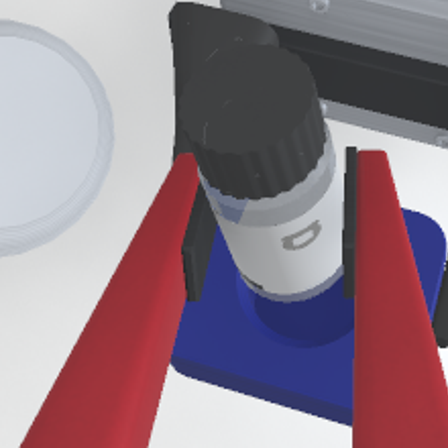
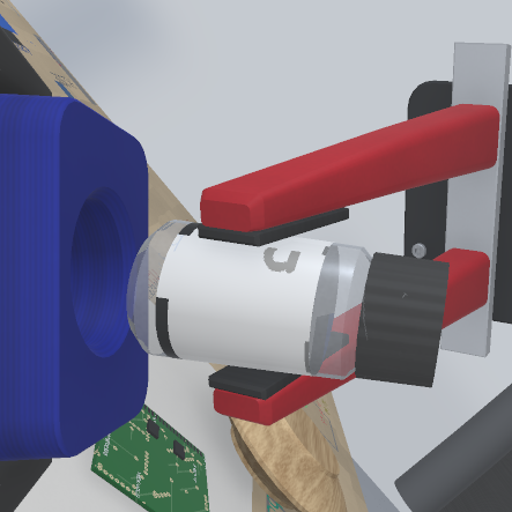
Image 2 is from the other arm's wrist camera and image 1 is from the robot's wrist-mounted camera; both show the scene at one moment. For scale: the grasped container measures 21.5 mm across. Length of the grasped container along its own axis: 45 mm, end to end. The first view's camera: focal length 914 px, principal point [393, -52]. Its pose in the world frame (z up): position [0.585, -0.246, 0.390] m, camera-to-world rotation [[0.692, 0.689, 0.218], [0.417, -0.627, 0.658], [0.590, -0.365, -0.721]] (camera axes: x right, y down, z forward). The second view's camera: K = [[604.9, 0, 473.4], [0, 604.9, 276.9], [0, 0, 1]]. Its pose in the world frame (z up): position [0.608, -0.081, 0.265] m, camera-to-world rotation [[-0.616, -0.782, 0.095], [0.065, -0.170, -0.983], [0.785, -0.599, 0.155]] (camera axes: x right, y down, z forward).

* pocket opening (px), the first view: [307, 272]
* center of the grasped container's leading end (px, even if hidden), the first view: [296, 250]
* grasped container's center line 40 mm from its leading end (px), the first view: [253, 117]
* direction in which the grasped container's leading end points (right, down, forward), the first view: [0.09, 0.73, 0.68]
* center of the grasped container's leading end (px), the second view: [155, 285]
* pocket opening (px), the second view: [108, 272]
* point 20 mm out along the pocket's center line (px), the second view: [242, 272]
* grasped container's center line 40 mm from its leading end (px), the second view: [407, 320]
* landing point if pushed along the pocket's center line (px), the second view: [105, 285]
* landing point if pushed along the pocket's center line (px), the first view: [299, 263]

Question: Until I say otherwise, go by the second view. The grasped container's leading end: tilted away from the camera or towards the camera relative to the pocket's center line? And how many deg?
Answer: away, 8 degrees

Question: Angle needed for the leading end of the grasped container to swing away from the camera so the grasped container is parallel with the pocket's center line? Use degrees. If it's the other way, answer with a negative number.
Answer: -8

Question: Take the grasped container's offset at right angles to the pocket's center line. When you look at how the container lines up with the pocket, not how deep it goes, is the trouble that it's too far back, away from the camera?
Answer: No

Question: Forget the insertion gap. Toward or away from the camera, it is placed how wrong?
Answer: Too much toward the camera

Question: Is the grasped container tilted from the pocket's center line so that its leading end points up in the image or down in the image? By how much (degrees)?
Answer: up, 8 degrees
